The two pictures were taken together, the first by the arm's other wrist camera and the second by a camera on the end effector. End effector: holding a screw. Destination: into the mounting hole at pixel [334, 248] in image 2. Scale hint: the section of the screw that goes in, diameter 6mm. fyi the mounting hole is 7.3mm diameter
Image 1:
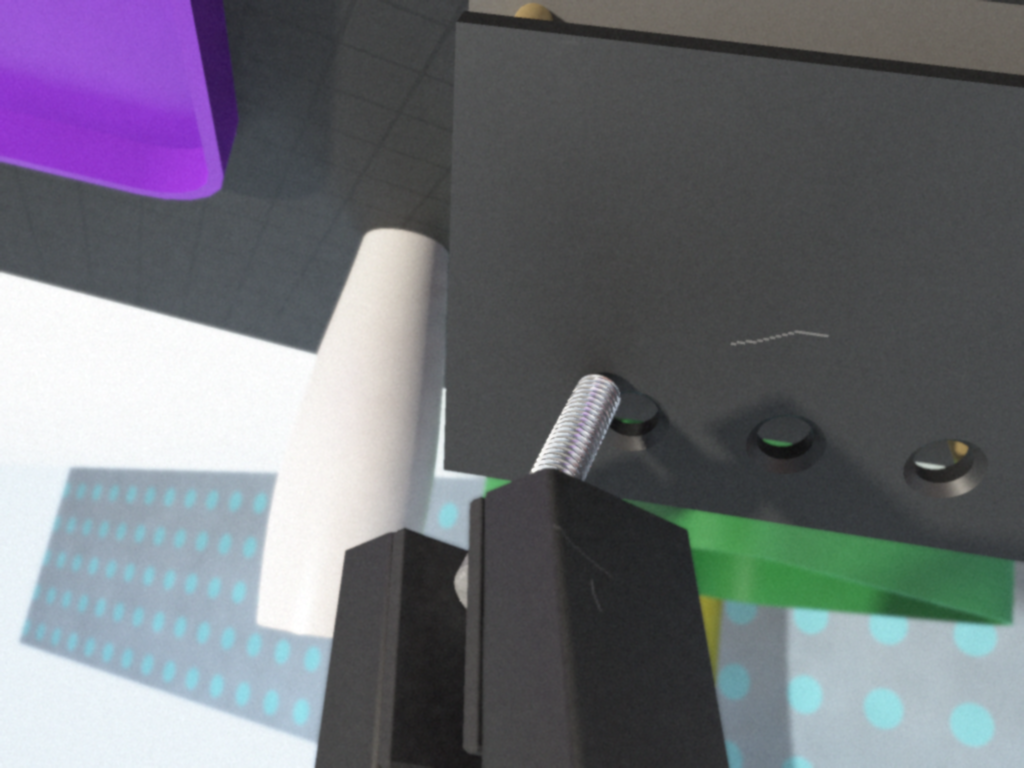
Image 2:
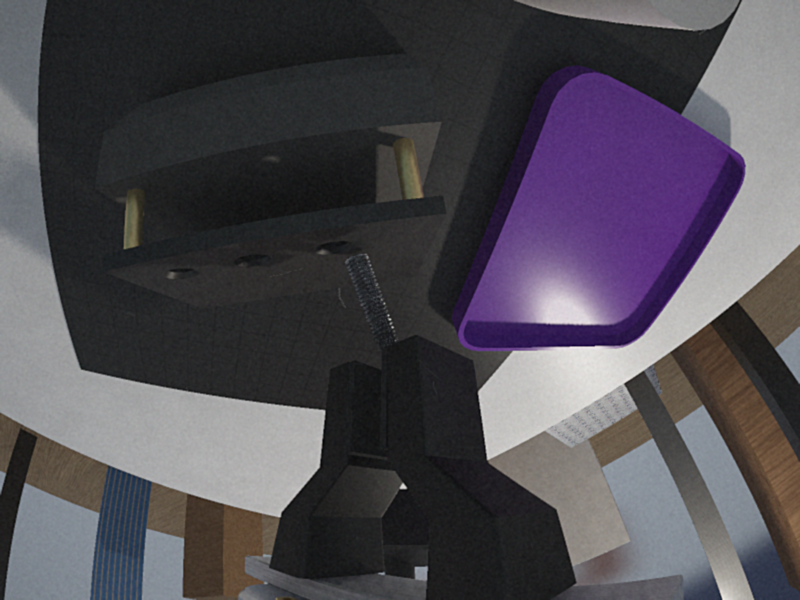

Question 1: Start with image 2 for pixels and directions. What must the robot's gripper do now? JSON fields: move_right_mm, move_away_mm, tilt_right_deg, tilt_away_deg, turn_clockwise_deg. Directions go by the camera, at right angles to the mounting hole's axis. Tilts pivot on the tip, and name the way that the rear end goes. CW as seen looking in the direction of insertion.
{"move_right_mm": -4.9, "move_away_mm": -5.1, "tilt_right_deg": -11, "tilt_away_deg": 1, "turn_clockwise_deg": 0}
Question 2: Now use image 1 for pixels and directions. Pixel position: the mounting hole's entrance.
(630, 421)
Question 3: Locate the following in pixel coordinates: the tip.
(598, 392)
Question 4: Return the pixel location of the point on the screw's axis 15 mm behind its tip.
(562, 466)
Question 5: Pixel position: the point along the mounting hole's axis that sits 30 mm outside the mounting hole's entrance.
(615, 598)
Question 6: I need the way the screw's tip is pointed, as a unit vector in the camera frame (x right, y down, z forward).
[0.35, -0.56, 0.75]
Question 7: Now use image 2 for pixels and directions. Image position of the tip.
(355, 257)
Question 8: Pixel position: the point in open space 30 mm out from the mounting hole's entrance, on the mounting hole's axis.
(351, 374)
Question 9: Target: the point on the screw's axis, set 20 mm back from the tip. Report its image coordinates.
(383, 332)
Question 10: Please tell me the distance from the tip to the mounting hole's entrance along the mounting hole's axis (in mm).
1.7 mm
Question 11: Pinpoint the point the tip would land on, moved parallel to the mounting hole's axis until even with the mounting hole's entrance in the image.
(355, 251)
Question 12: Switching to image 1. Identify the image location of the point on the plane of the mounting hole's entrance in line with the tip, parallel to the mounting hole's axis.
(599, 384)
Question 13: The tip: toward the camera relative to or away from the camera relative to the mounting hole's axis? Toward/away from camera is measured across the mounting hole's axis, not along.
Toward
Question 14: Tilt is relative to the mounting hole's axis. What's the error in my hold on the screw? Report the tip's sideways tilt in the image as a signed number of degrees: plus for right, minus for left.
11°
